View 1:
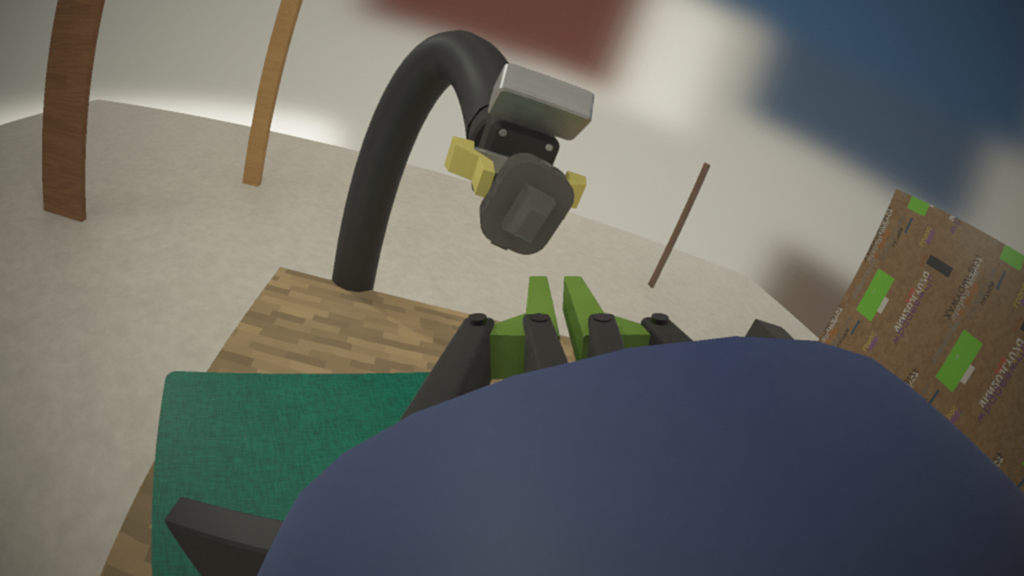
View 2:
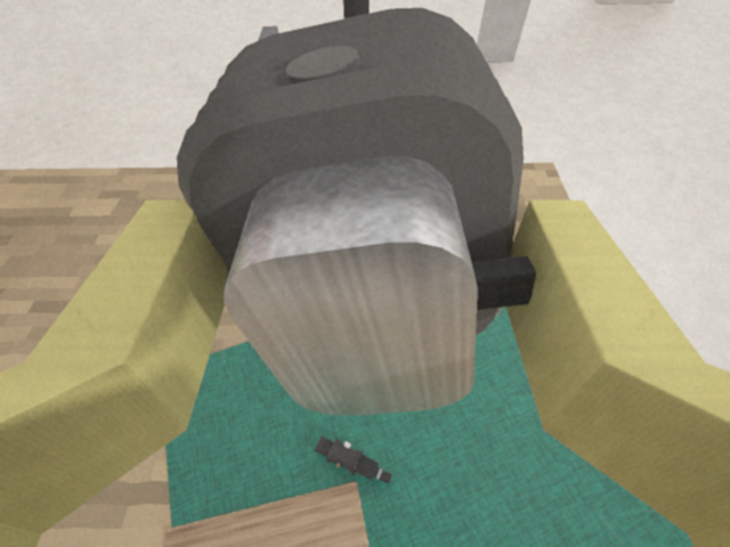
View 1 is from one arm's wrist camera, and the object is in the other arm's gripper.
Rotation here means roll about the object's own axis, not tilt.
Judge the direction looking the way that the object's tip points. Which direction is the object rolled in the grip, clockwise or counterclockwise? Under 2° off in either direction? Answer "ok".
Counterclockwise
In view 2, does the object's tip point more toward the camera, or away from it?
Away
